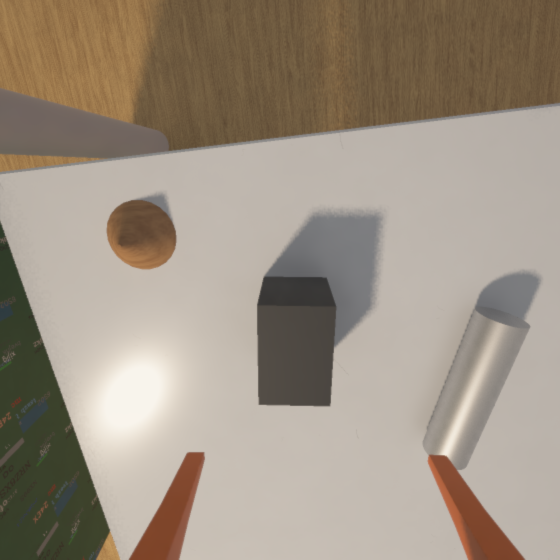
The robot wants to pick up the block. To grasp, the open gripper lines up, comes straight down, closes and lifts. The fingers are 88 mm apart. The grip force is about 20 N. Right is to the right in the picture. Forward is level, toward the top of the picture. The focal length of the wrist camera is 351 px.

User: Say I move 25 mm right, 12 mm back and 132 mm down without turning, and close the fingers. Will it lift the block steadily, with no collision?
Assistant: No.
